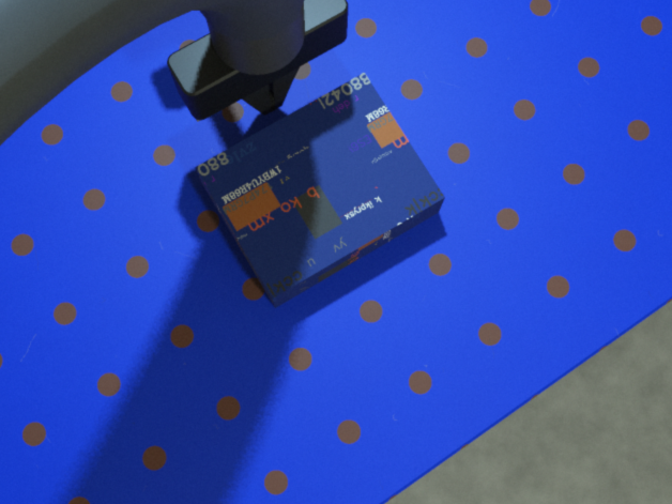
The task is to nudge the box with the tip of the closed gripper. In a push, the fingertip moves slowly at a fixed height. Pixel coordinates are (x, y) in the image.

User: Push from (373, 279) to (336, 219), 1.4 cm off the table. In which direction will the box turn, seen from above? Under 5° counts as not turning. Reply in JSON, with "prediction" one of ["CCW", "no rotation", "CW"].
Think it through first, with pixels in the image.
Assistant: In the image, it goes mostly up.
The center of mass is at (319, 190).
The push's line passes through the center of mass.
Pushing up, through the center of mass, slides it with almost no turn.
Answer: {"prediction": "no rotation"}
